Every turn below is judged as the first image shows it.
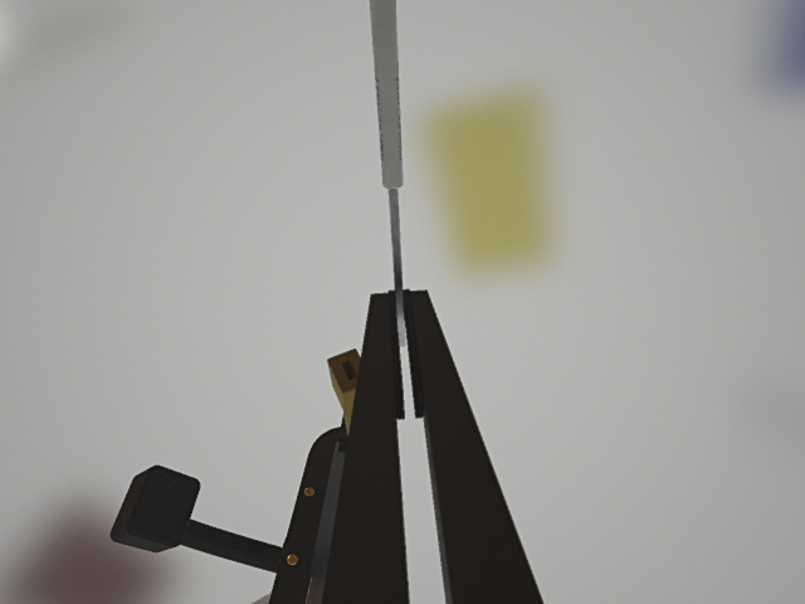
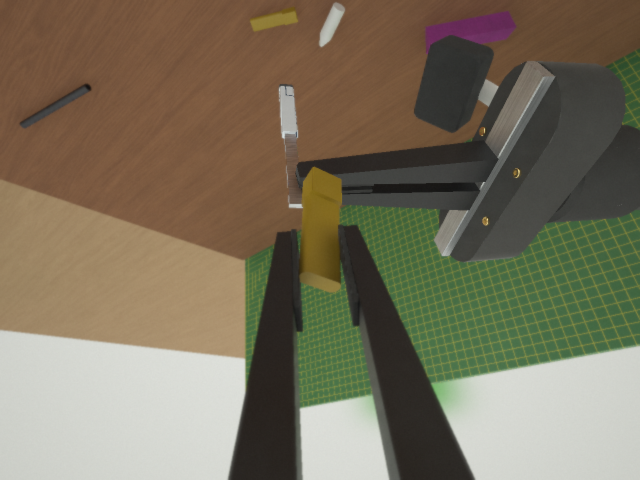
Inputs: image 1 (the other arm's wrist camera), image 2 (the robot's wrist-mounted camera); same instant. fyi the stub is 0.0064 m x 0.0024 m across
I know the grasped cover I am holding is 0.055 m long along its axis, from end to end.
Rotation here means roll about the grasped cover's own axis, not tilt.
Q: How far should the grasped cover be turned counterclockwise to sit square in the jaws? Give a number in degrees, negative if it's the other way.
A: -32
